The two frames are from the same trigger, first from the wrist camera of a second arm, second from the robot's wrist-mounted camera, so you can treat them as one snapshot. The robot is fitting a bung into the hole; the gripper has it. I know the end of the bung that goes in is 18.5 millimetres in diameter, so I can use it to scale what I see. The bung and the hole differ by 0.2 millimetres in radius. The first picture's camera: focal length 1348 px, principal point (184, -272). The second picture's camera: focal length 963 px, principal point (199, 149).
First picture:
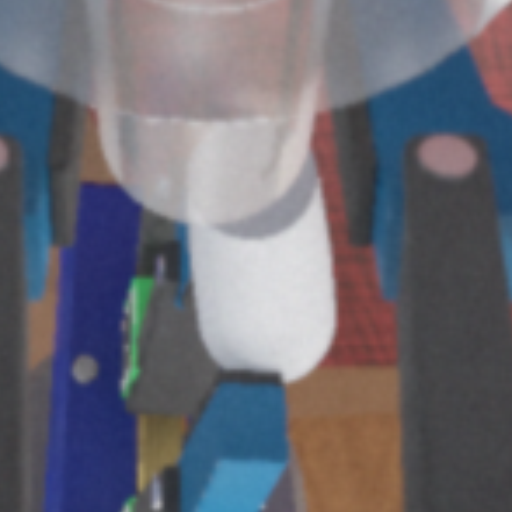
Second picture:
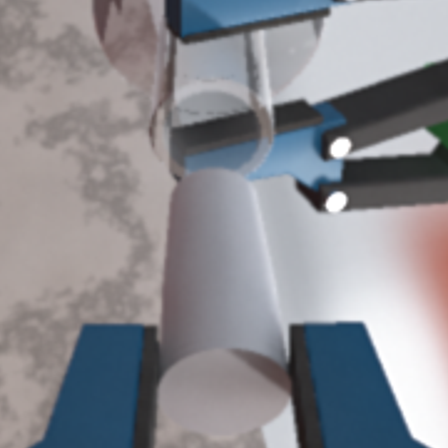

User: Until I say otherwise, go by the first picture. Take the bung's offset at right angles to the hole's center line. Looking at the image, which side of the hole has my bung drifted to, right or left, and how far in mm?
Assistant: Right, 6 mm
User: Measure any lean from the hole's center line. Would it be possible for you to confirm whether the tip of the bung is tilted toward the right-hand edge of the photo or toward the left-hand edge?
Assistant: It is tilted toward the left-hand edge.
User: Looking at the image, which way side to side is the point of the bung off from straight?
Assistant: Left
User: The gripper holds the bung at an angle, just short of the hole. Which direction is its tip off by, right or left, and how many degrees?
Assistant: Left, 4.9 degrees
